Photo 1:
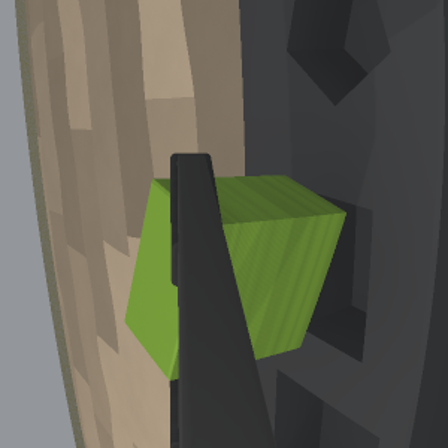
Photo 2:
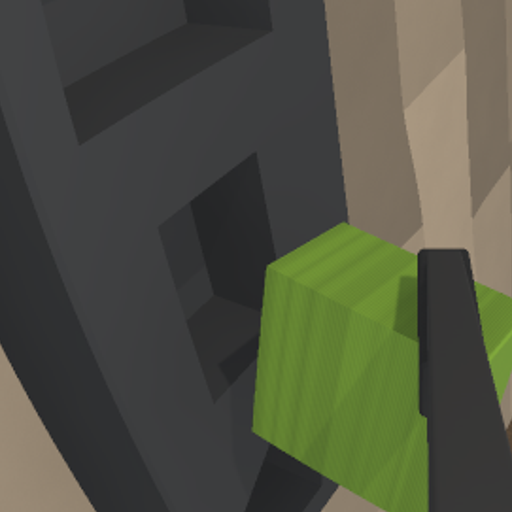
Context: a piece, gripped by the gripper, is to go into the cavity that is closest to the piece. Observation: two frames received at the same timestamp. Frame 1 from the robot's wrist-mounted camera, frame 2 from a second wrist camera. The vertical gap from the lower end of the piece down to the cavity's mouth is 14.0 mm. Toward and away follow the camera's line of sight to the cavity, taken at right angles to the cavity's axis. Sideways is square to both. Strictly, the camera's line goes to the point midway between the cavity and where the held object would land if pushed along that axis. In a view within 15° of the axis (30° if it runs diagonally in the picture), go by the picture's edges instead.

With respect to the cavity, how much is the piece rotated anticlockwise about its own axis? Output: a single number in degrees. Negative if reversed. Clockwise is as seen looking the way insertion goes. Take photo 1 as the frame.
-13

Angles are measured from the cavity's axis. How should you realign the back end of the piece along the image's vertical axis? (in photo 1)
Tilt it down

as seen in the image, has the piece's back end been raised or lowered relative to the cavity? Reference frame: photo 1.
it's been raised.

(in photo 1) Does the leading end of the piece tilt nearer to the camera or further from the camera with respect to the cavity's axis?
Further

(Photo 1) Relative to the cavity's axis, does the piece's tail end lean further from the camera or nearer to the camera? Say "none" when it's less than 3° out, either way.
Nearer

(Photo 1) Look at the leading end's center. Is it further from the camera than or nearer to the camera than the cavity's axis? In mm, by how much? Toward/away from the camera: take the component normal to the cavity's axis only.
Nearer, 3.4 mm

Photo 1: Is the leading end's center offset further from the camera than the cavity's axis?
No

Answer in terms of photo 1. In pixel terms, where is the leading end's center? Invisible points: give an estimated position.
[295, 261]

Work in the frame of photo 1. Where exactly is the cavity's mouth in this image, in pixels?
[332, 275]

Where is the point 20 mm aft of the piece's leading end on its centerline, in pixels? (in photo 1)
[237, 270]

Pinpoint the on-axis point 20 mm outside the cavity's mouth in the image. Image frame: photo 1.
[278, 293]

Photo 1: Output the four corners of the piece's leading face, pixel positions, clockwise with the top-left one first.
[287, 177], [345, 213], [301, 343], [252, 300]

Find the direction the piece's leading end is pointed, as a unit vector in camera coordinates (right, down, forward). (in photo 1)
[0.86, 0.03, 0.51]

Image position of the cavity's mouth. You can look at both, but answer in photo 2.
[232, 281]

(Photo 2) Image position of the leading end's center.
[293, 328]

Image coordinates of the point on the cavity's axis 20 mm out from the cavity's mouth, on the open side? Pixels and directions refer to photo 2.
[311, 308]

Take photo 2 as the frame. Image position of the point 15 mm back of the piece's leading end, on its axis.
[354, 360]

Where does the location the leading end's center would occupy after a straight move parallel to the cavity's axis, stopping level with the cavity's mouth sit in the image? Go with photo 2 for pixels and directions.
[241, 309]

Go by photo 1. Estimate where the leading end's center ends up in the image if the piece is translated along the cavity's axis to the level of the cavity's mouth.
[332, 249]
